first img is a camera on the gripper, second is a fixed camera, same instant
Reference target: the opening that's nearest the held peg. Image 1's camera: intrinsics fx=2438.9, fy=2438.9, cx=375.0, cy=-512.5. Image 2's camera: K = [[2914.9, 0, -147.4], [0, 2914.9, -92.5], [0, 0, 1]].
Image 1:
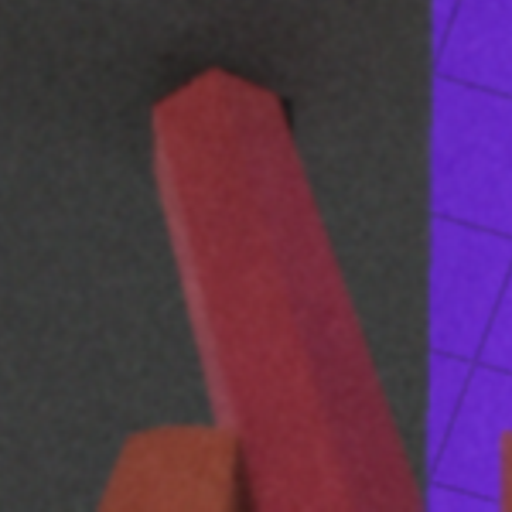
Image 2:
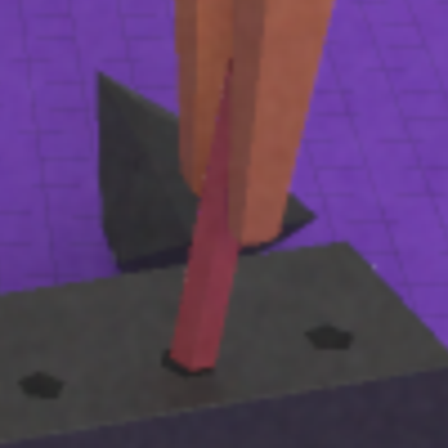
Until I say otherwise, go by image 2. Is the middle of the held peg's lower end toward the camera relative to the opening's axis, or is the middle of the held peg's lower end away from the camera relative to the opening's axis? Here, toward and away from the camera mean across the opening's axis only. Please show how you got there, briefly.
Image 2: leading end at (193, 354), opening at (187, 361)
Image 1: leading end at (214, 128), opening at (223, 139)
Let g be the gap along the axis, d the offset away from image 2's camera, and s the offset to the right in image 2
s ≈ 0.7 mm
In image 2 it looks 1.0 mm out along the axis: 0.84 g + 0.54 d = 1.0
In image 1 it looks -0.5 mm across the axis (right is positive): -0.93 d + 0.38 s = -0.5
Solving: g = 0.7 mm, d = 0.8 mm
=> away
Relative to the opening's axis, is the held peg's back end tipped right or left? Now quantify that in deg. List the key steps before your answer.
Leading end at (193, 354)
30 mm back along its center line: (226, 189)
If it were straight, that would be at (211, 164)
The difference has a component of 17.7 px right
At about 7.6 px/mm, that's 17.7 / 7.6 = 2.3 mm
Its back end leans asin(2.3 / 30) = 4° that way, so its leading end points left
=> 4° right
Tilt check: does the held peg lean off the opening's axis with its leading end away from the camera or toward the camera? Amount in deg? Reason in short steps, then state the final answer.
If it were straight, the held peg would be seen about 58° from end-on
It's seen about 47° from end-on
Its back end leans 58 - 47 = 11° toward the camera, so its leading end points away from the camera
=> 11° away
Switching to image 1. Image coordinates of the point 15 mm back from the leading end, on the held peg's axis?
(263, 291)
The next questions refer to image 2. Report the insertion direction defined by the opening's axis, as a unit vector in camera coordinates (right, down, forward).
[-0.03, 0.91, 0.41]
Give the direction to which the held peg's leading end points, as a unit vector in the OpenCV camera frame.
[-0.08, 0.81, 0.57]
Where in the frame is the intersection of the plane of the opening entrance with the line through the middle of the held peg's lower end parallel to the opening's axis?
(193, 358)
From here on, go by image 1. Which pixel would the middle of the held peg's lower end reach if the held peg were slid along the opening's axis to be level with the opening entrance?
(214, 121)
